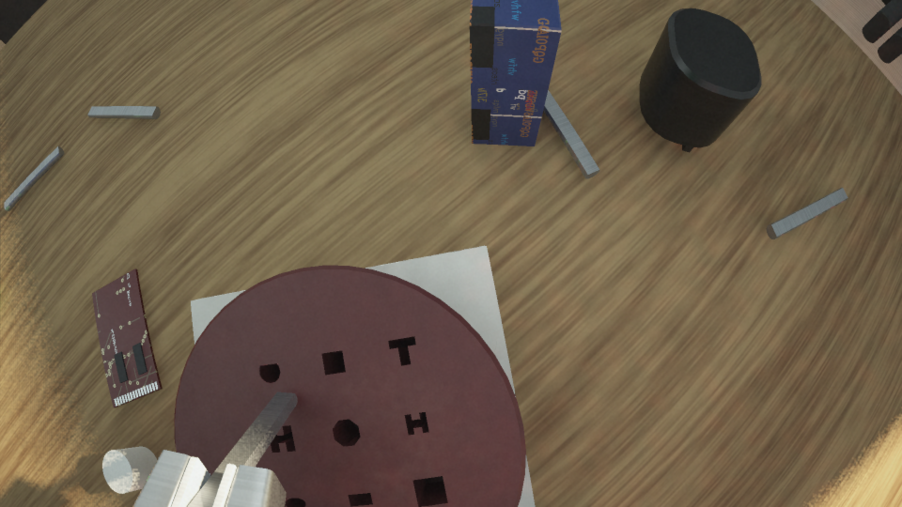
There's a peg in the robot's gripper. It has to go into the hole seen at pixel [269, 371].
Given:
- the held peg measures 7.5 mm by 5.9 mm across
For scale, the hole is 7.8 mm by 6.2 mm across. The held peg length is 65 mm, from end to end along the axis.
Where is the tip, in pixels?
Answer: (286,398)
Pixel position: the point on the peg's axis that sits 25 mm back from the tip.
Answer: (258,437)
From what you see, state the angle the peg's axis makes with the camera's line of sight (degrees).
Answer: 34 degrees
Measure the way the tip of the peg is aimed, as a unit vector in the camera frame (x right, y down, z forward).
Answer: [0.00, -0.15, 0.99]
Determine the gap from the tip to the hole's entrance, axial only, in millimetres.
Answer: 2.8 mm
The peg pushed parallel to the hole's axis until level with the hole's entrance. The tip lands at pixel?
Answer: (289,397)
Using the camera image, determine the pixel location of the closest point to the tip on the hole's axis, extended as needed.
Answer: (265,371)
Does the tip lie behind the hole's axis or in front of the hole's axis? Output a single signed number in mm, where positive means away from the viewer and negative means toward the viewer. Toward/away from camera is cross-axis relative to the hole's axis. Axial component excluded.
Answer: -5.4
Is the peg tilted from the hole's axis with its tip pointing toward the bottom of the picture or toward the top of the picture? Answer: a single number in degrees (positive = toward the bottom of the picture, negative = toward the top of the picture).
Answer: -20
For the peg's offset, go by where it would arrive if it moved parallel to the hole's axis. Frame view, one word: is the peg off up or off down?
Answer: down
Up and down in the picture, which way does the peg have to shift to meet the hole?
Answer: Up
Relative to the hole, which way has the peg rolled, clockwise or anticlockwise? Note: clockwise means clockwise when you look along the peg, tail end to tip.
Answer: clockwise
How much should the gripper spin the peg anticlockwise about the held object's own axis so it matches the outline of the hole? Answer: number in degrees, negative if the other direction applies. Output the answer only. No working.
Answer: 11
